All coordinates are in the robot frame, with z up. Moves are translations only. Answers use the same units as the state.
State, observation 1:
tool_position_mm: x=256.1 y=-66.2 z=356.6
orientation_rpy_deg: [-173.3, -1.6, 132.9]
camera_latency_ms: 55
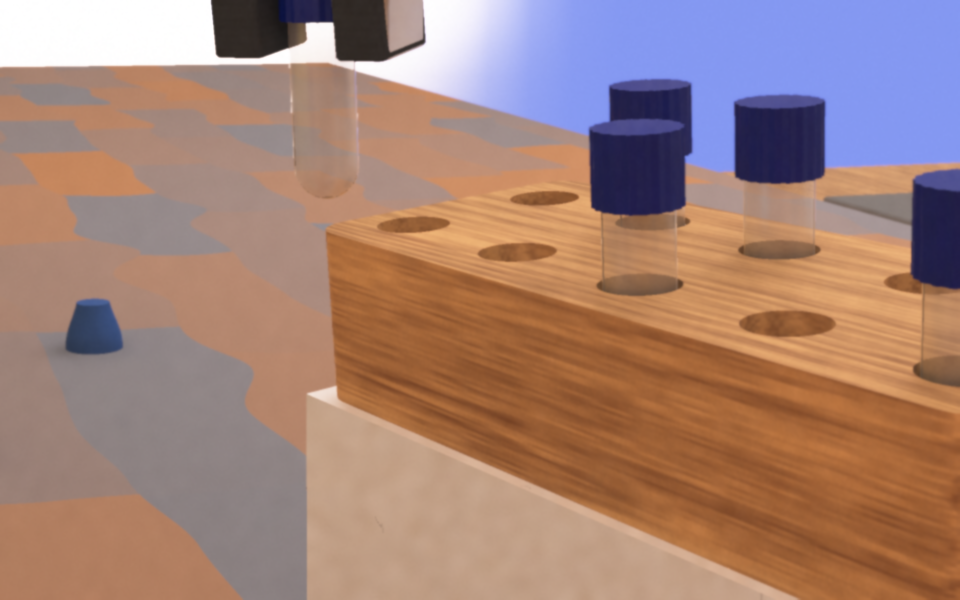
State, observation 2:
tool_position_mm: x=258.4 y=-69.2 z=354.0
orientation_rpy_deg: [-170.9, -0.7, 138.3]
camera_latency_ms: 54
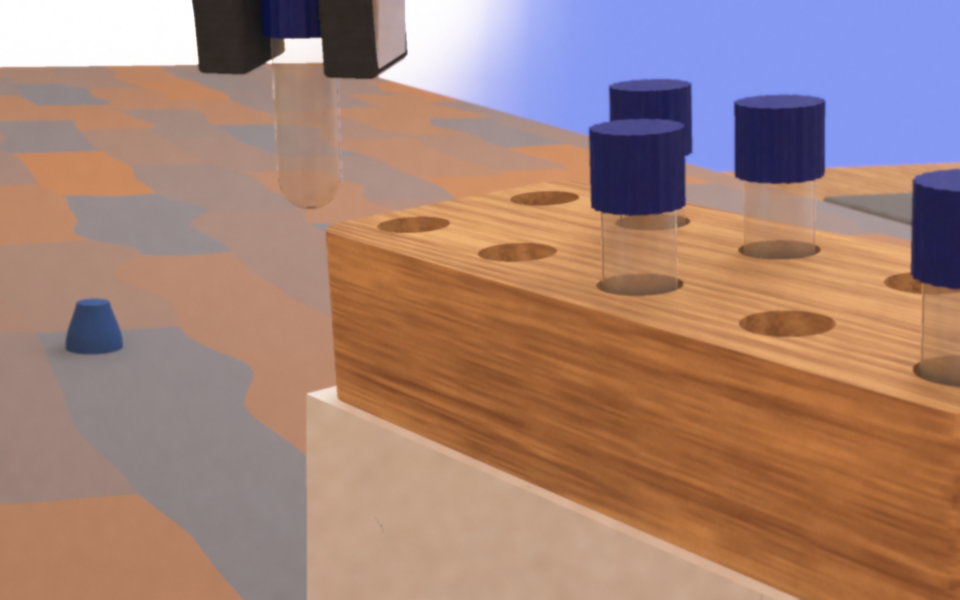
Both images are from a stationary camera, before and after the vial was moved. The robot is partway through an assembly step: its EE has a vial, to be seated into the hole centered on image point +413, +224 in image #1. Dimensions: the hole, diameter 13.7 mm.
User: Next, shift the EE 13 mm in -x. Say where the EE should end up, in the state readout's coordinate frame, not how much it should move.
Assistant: x=245.4 y=-69.2 z=354.0

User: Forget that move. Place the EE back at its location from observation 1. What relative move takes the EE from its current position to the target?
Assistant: x=-2.3 y=3.0 z=2.6
